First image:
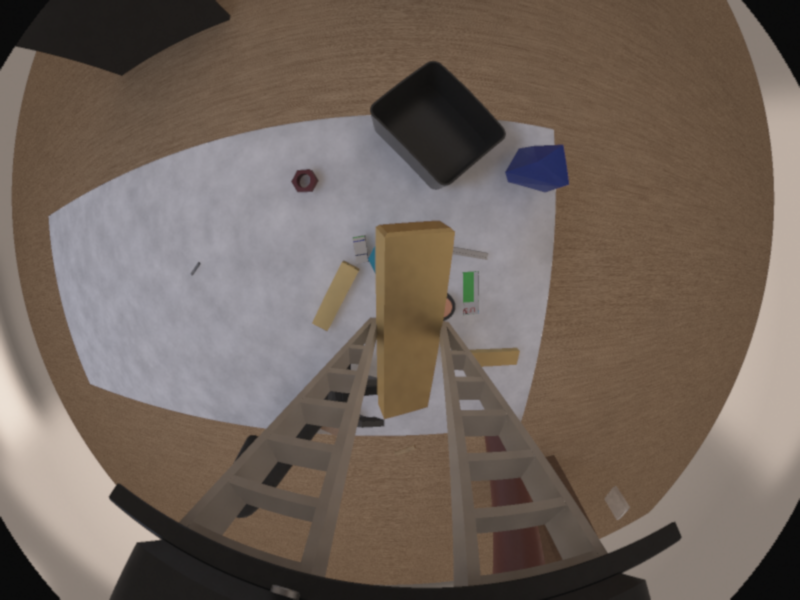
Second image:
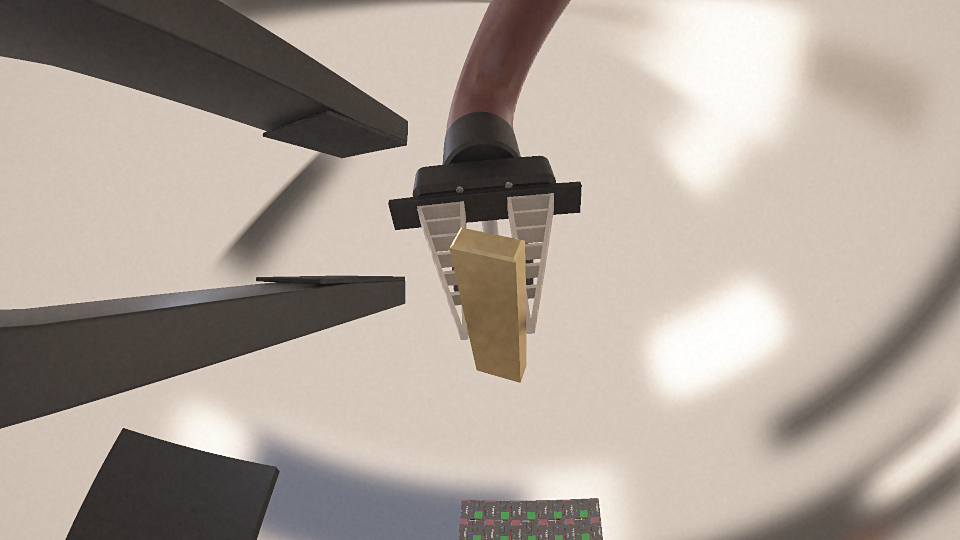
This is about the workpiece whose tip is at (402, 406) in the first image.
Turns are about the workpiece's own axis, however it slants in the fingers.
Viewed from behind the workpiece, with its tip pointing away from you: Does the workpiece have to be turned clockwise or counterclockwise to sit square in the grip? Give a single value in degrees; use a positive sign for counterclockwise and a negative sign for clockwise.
-24
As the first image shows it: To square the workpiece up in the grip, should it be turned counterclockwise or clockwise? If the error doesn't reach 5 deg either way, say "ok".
Clockwise
